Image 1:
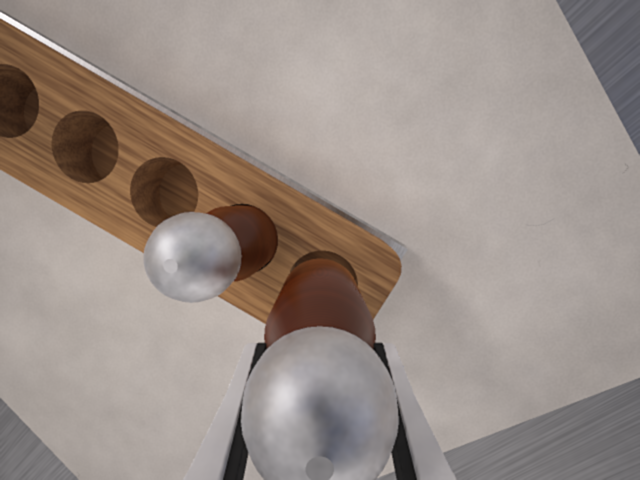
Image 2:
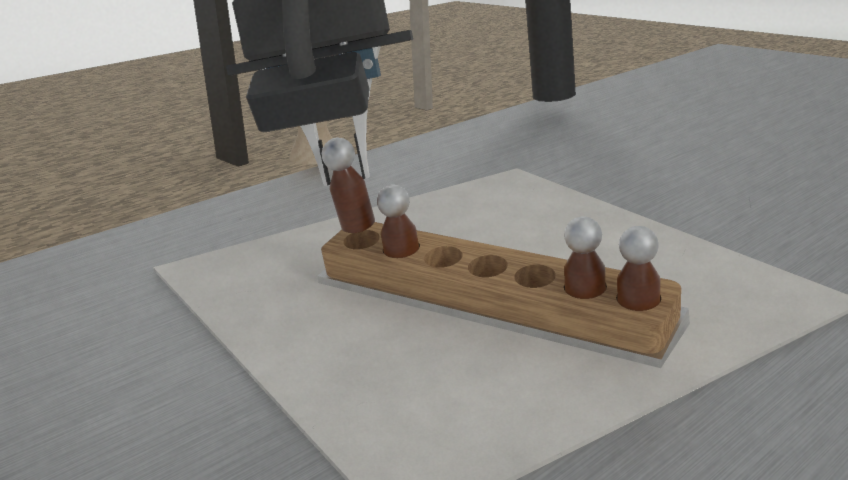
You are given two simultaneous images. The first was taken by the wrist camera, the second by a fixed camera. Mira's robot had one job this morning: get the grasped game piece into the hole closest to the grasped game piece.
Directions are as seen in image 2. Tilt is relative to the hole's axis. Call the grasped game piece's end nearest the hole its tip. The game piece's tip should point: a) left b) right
a
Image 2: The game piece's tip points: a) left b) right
b
